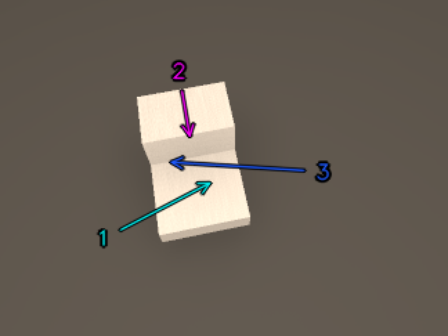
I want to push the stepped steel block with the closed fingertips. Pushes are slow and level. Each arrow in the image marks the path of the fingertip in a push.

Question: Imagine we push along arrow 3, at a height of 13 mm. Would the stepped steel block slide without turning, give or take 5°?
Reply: No.
